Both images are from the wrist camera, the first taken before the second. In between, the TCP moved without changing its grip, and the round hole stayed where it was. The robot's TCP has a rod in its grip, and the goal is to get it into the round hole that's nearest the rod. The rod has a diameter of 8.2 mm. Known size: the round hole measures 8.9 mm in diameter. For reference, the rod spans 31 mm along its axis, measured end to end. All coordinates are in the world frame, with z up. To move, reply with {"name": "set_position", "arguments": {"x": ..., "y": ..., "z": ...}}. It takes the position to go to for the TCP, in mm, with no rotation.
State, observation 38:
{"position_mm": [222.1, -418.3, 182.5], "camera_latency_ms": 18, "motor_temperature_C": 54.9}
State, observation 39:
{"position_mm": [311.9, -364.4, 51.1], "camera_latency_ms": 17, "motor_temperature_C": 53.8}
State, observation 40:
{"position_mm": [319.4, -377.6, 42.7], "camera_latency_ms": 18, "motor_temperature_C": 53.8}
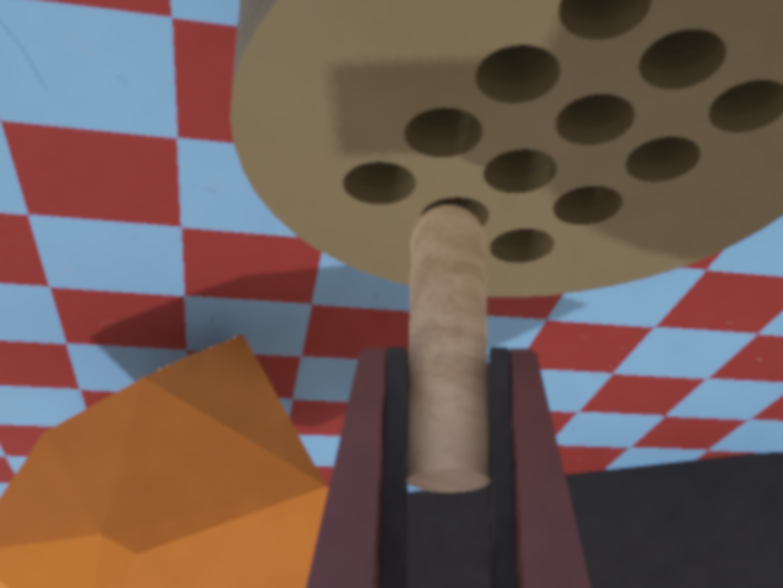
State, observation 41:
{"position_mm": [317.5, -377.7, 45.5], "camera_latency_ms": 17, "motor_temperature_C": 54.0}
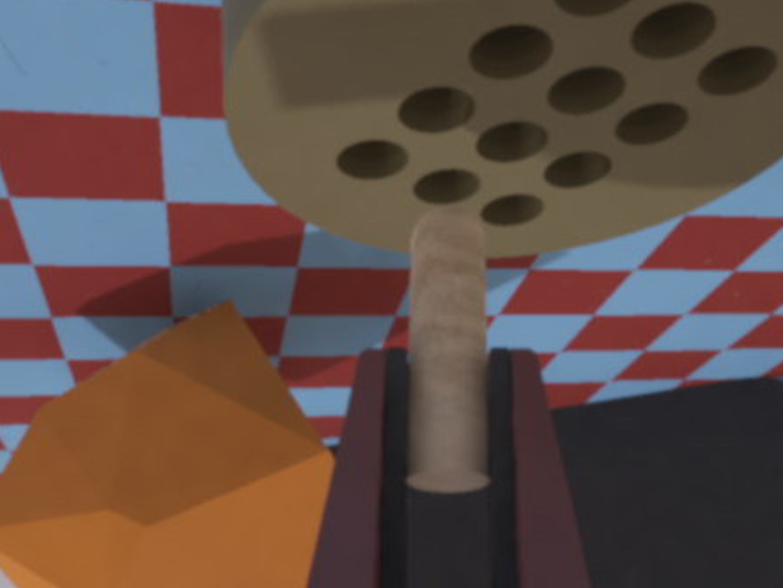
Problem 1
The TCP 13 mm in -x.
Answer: {"name": "set_position", "arguments": {"x": 304.5, "y": -377.7, "z": 45.5}}

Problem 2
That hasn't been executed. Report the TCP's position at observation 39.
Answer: [311.9, -364.4, 51.1]
